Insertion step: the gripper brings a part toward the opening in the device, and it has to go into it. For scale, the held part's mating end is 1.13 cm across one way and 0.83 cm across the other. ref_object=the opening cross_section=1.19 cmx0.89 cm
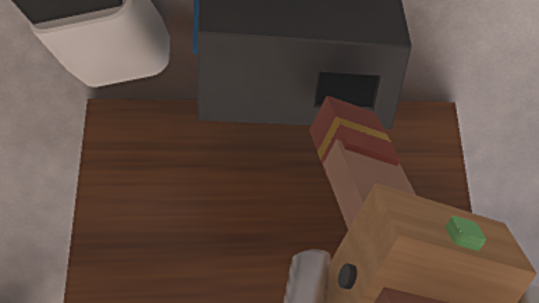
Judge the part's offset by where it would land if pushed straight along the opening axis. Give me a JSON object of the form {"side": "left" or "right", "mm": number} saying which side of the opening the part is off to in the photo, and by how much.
{"side": "left", "mm": 2.3}
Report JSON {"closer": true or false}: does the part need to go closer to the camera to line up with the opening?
{"closer": true}
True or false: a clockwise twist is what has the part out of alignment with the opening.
True
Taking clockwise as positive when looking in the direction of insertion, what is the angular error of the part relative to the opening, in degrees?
21°
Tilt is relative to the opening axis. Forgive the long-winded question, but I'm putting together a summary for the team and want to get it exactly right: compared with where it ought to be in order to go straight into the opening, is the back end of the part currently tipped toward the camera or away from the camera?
Toward
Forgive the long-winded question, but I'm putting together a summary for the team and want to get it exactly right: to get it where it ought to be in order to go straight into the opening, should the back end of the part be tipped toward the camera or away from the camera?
Away
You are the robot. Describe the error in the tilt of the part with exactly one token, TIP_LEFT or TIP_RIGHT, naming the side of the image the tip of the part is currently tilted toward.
TIP_LEFT
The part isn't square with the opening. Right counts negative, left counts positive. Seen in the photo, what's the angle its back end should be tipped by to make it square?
9°
